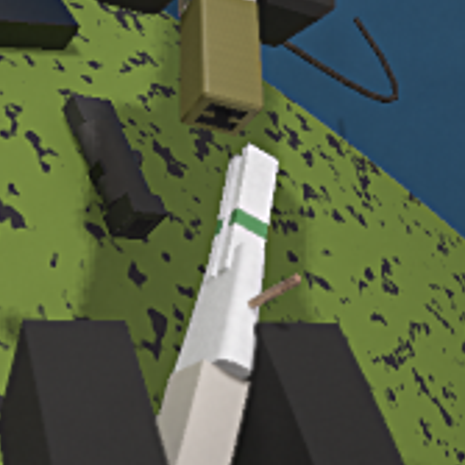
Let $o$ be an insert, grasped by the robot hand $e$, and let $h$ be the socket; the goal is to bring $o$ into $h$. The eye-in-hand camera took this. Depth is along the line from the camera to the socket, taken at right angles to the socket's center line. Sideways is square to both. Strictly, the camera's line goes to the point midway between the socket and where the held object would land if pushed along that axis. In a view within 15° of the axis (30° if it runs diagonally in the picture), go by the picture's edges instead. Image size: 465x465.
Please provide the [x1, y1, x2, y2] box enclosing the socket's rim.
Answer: [195, 103, 247, 130]

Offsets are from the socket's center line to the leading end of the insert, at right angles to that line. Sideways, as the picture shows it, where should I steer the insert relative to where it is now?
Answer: Further left

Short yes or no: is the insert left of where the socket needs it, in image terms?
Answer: No

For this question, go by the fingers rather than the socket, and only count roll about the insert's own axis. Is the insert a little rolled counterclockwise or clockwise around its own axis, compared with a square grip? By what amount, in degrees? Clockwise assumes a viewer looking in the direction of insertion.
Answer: Hard to tell from this view: probably between 15° clockwise and 21° counterclockwise. A closer look or another angle would help.

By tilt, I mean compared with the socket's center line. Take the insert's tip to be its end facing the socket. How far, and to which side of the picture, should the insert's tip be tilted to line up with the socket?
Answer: 9° to the left

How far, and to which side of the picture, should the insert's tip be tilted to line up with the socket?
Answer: 9° to the left

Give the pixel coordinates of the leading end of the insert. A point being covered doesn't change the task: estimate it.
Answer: (254, 159)

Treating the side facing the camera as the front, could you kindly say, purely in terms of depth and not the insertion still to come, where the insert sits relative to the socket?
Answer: Behind it

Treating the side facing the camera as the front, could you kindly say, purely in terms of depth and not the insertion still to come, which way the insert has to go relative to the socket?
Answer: Toward the front

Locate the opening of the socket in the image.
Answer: (221, 117)

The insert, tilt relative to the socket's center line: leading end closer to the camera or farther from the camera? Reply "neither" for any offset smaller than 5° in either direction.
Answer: Farther

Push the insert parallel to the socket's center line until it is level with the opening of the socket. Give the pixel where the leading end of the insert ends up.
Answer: (253, 139)

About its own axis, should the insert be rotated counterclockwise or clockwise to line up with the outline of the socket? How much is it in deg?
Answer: Can't tell exactly from this view: probably between 18° clockwise and 18° counterclockwise. A closer look or another angle would help.
